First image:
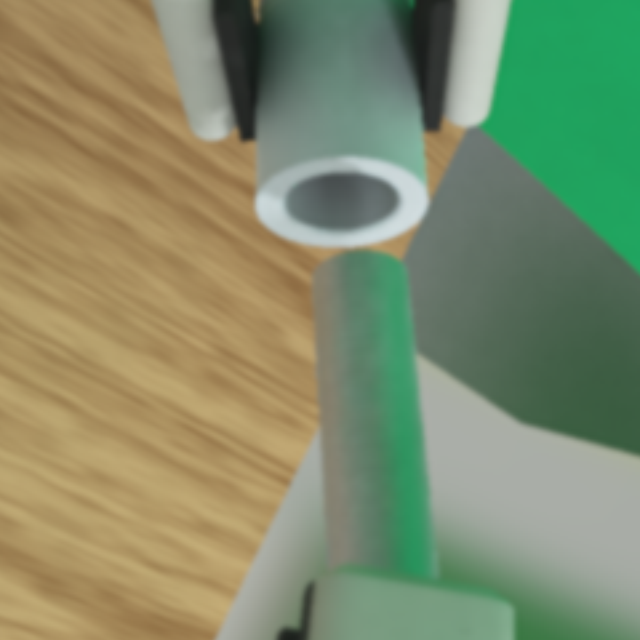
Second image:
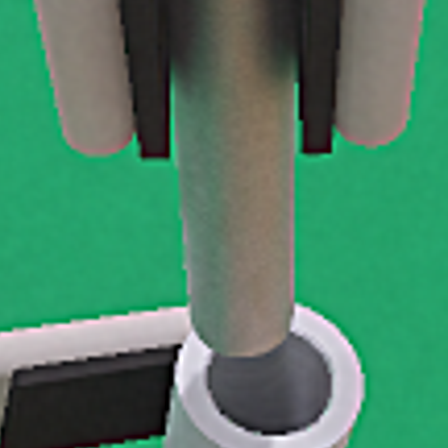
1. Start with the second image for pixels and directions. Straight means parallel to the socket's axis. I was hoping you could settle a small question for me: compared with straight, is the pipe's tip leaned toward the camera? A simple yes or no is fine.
No
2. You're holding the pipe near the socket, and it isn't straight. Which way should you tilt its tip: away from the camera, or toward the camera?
toward
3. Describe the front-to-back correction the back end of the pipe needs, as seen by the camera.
Leaning away from the camera
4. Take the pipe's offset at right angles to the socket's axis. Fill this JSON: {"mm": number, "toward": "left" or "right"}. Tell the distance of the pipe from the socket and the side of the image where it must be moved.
{"mm": 4.3, "toward": "right"}
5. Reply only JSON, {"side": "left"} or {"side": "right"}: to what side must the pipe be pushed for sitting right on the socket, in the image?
{"side": "right"}
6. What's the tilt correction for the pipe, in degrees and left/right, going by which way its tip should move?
7° left
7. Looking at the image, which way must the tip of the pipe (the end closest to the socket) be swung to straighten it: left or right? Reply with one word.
left
